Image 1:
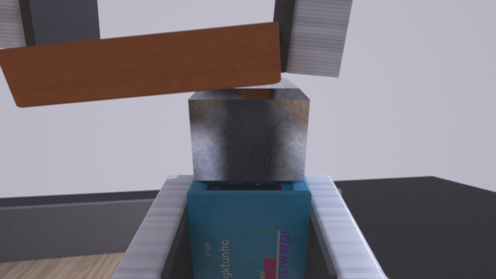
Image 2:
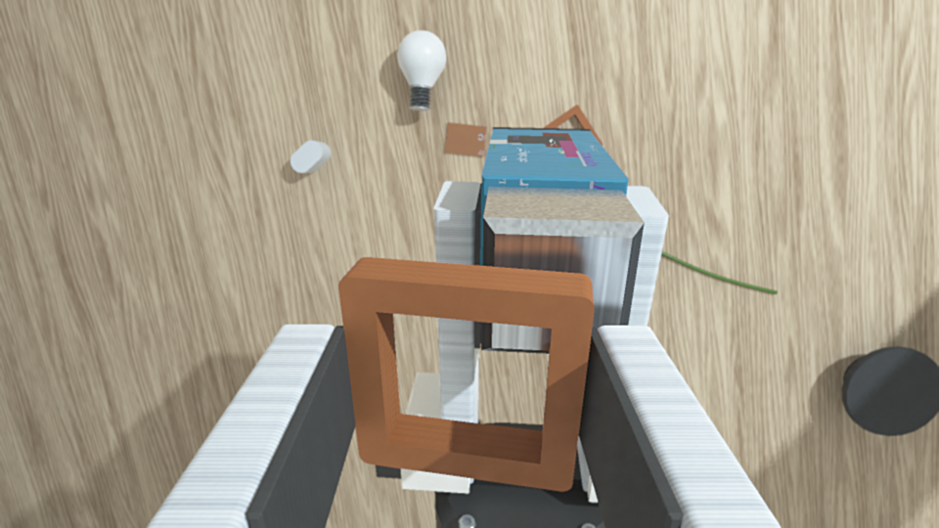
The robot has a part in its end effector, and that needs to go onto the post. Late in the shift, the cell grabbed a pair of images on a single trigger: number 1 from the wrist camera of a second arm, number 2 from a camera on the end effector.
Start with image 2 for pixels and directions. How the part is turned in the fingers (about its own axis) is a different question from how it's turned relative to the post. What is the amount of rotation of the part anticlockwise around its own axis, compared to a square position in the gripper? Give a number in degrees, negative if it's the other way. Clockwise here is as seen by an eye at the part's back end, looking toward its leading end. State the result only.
0
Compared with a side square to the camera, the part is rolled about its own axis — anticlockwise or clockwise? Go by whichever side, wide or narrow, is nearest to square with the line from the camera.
Anticlockwise
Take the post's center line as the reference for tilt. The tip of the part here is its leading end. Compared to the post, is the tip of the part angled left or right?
Right.
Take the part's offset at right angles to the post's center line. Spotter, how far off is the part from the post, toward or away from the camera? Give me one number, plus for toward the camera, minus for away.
-12.1 mm
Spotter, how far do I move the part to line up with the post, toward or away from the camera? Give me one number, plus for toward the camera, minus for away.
+12.1 mm
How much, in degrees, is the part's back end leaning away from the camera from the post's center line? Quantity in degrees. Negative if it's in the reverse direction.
1
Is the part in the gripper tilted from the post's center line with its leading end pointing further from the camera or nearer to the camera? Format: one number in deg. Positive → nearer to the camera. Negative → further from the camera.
1
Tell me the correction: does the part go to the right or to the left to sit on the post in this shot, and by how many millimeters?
To the right, 14.8 millimeters
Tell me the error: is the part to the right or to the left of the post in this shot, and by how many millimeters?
To the left, 14.8 millimeters
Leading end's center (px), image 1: (178, 78)
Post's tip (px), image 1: (249, 82)
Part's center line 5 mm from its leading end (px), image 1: (173, 52)
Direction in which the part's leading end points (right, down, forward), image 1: [0.09, 0.93, 0.35]
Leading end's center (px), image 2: (470, 362)
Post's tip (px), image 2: (557, 296)
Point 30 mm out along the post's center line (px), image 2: (578, 418)
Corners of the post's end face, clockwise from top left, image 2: (495, 233), (632, 238), (615, 353), (491, 347)
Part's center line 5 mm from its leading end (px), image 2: (464, 380)
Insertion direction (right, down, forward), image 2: [0.08, -0.41, 0.91]
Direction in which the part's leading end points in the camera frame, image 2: [0.17, -0.42, 0.89]
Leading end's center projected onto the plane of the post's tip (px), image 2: (471, 355)
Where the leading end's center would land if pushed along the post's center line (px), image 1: (179, 89)
